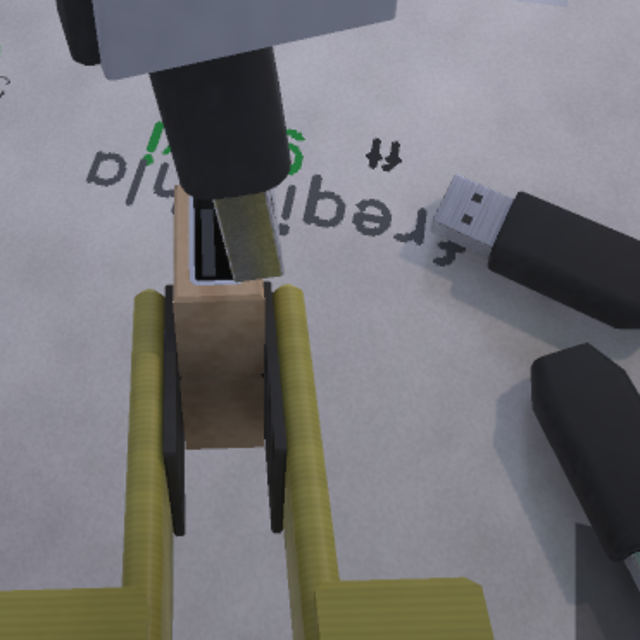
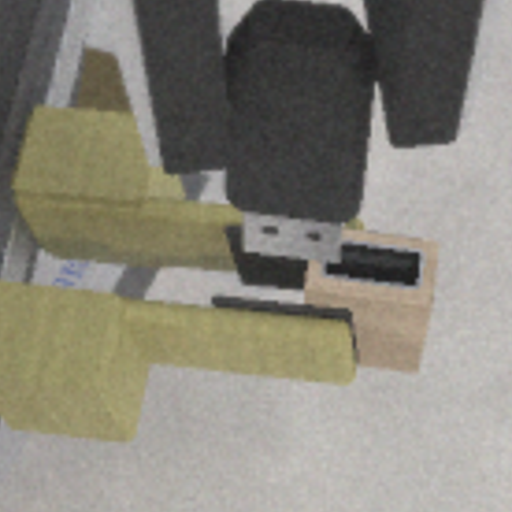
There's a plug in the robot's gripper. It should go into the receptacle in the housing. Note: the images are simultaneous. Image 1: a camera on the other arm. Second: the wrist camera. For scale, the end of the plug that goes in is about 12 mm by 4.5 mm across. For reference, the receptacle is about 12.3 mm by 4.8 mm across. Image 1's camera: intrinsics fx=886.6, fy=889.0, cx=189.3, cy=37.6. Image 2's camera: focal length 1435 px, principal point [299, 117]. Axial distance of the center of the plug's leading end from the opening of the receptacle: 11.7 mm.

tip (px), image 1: [254, 229]
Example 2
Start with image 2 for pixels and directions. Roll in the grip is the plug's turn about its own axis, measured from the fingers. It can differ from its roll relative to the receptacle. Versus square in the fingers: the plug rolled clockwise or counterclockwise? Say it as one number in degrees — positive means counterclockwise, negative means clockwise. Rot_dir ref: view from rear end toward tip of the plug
-15
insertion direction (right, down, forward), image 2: [0.00, 0.48, 0.88]
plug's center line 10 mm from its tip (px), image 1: [236, 150]
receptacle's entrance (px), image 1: [215, 235]
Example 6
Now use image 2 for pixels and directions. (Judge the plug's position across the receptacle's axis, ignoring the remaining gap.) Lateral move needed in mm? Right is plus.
10.3 mm
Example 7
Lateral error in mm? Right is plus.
-10.3 mm
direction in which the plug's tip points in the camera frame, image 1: [0.20, 0.80, 0.56]
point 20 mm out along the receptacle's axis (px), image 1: [210, 93]
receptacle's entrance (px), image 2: [372, 263]
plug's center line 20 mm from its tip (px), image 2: [296, 148]
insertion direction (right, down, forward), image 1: [0.05, 0.82, 0.58]
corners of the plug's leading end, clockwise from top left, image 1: [227, 187], [273, 180], [285, 277], [234, 284]
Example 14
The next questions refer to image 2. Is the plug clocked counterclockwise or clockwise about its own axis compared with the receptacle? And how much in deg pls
0°
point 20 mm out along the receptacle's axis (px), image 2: [380, 198]
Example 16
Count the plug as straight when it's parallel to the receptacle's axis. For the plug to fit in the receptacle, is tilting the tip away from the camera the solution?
Yes
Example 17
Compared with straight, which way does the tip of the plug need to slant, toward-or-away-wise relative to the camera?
Away from the camera
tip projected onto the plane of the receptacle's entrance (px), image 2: [293, 278]
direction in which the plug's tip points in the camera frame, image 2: [-0.02, 0.60, 0.80]
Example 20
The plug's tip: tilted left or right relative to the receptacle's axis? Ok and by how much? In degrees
left, 1°
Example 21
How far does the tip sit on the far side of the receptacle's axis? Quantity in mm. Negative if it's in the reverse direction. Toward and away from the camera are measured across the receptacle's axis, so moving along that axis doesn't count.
-2.8
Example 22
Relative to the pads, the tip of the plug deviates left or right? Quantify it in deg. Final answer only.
left, 2°
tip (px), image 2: [293, 243]
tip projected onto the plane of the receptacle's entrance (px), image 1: [255, 310]
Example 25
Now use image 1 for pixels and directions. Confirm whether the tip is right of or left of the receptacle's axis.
right
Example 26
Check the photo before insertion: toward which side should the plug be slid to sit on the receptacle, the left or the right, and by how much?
The left, 3.9 mm
